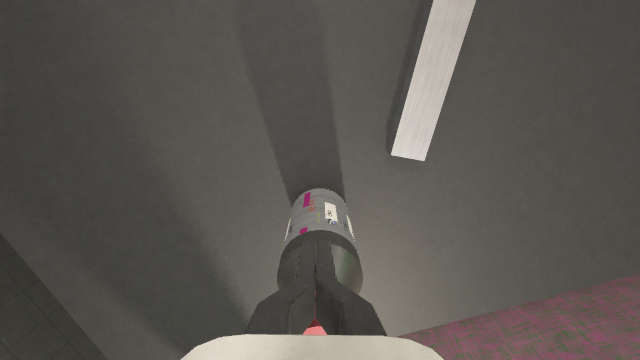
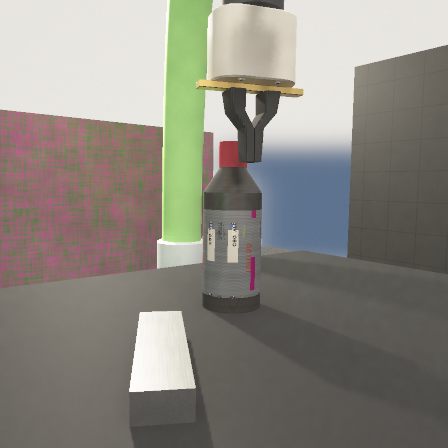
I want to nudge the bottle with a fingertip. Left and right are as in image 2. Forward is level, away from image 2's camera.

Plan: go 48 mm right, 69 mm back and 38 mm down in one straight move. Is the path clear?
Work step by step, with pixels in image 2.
Path of the gripper's tip: (249, 162) to (318, 209)
Height above the table: 143 mm to 105 mm
Nothing is in the way.
Answer: Yes
